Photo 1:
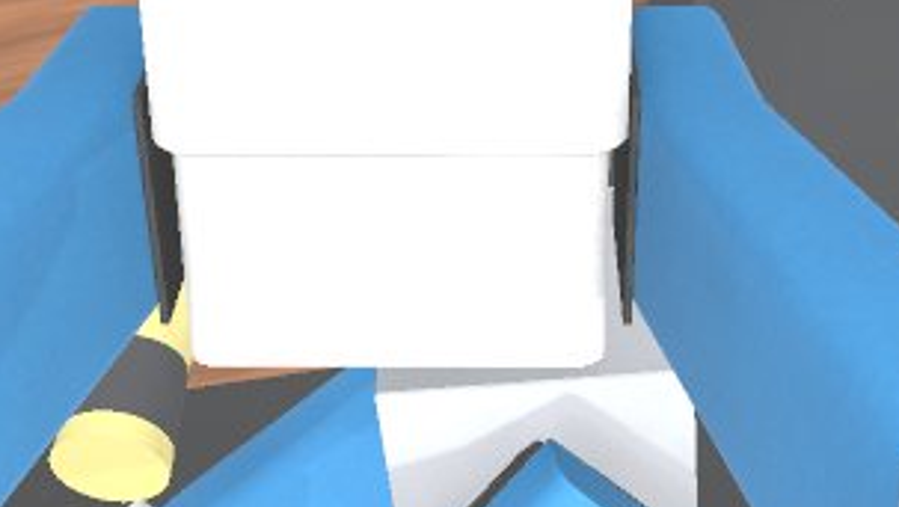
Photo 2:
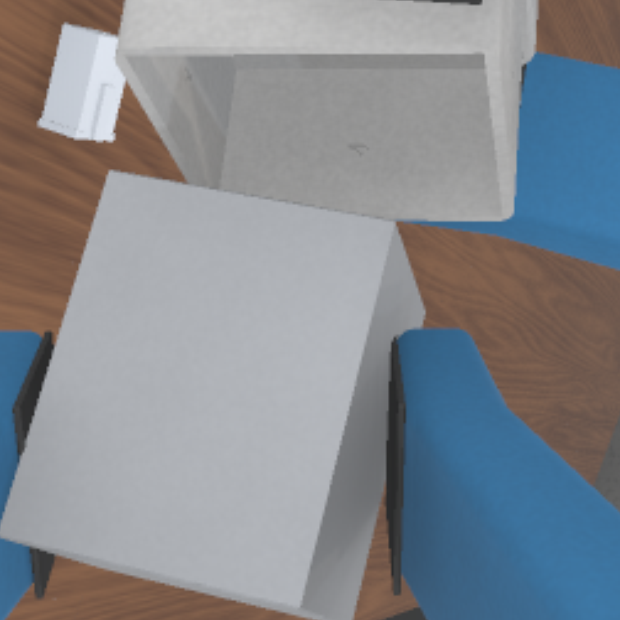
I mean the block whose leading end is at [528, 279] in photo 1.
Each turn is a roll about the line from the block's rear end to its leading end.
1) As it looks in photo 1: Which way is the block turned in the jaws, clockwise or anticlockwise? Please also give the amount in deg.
10 deg clockwise
